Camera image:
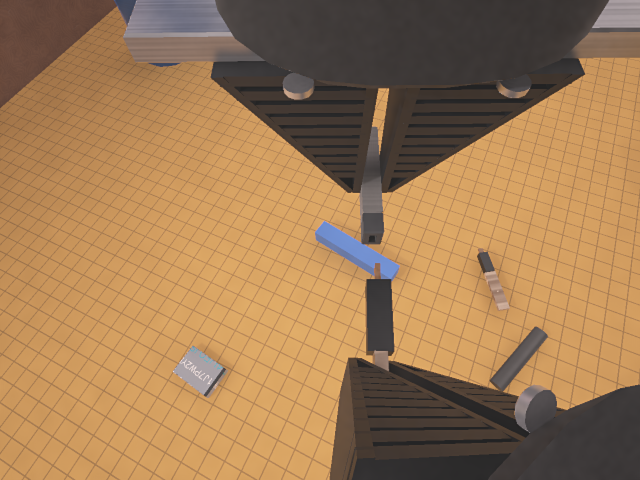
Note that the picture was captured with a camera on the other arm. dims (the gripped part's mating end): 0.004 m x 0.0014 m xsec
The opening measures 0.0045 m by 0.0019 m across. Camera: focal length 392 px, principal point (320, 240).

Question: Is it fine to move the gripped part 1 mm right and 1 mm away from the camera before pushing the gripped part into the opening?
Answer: Not yet. That move goes the wrong way. Turn the gripped part 2.5° clockwise, as seen from its back end. Move the gripped part 1 mm left and 1 mm away from the camera. Then push it straight in.

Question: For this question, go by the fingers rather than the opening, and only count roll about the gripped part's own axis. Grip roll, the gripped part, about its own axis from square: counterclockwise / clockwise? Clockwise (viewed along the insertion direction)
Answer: Counterclockwise

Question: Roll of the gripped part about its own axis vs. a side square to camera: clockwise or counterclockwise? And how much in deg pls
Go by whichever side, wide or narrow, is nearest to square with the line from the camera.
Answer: Hard to tell from this view: probably between 29.0° clockwise and 3.0° counterclockwise. A closer look or another angle would help.

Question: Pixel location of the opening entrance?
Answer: (372, 239)

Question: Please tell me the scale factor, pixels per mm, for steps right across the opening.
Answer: 3.6

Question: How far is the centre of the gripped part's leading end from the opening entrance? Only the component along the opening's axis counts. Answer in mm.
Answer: 8 mm

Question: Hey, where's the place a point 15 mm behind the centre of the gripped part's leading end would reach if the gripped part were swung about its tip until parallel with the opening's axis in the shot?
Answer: (380, 321)

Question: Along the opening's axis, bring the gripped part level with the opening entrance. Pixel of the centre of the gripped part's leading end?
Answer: (375, 238)
